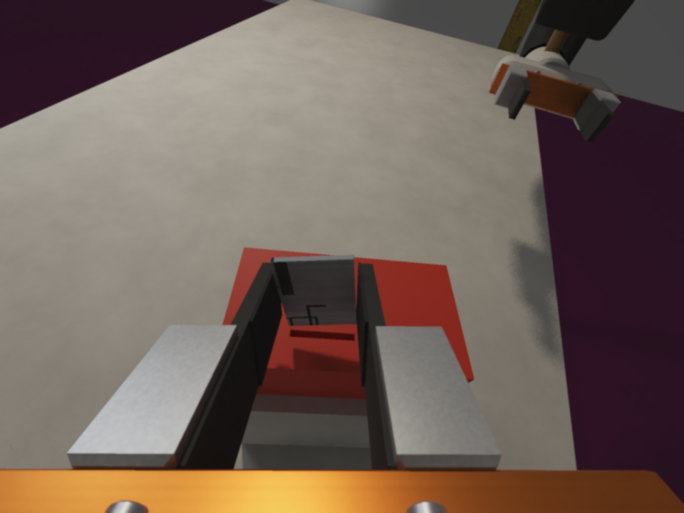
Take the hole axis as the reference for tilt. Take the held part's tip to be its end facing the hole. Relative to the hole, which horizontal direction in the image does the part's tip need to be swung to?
Left
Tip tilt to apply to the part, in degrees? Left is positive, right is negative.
+11°
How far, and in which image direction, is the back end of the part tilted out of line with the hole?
11° to the left
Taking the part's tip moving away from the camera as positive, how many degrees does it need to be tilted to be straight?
7°
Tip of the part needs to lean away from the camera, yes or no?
Yes
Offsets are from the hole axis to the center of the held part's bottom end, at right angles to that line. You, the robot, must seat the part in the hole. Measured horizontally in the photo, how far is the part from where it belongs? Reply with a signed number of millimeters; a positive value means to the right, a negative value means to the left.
-1 mm
